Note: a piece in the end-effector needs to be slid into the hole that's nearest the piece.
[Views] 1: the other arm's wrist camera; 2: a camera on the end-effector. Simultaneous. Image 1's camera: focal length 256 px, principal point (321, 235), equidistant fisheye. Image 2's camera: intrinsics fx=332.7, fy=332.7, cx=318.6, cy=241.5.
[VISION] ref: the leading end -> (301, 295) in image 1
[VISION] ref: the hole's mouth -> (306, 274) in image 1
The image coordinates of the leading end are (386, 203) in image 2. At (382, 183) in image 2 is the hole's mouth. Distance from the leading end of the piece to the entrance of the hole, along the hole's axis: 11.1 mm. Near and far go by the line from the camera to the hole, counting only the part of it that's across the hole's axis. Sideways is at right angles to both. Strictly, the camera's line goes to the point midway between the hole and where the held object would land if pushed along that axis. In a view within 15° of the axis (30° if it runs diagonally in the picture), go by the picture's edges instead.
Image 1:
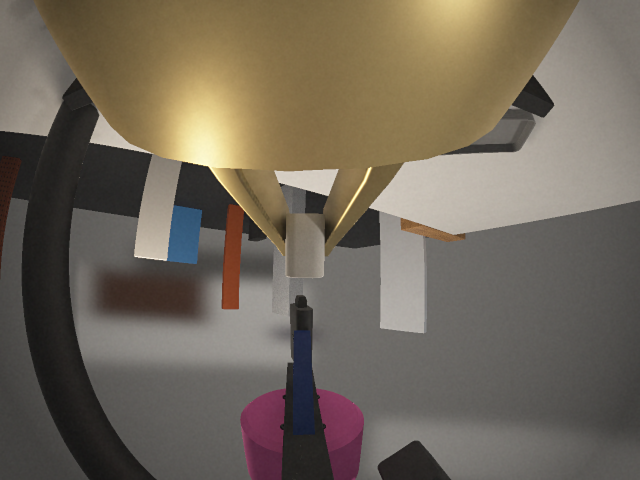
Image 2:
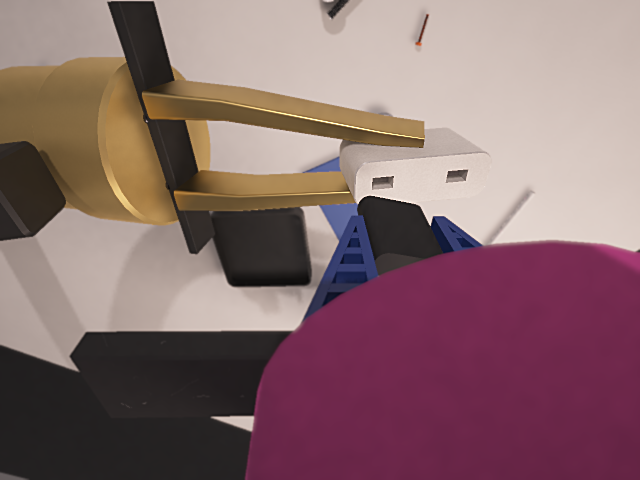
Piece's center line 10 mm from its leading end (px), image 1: (300, 314)
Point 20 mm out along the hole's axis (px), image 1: (305, 310)
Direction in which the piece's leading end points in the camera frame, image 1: [0.01, -0.99, 0.11]
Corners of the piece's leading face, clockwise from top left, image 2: (380, 197), (396, 200), (392, 208), (377, 205)
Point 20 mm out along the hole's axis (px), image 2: (399, 208)
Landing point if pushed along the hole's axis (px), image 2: (378, 189)
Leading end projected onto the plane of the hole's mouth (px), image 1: (301, 275)
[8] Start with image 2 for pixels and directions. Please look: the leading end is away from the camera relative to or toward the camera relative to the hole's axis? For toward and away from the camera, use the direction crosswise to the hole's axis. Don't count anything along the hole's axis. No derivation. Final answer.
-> Away
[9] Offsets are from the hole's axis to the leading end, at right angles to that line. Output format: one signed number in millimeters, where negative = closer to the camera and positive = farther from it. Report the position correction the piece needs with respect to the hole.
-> -1.3
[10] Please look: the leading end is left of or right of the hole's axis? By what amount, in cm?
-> Left, 0.27 cm
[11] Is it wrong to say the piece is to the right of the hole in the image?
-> Yes
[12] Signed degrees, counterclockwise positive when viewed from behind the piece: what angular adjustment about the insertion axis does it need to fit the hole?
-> +14.4
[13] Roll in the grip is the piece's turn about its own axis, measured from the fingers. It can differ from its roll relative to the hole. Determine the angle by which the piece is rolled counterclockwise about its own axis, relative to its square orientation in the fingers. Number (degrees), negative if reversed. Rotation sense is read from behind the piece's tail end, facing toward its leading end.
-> -11.5
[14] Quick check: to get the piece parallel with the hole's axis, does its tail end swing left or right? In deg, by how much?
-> Right, 5.6°
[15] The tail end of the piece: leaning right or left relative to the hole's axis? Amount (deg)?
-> Left, 5.6°
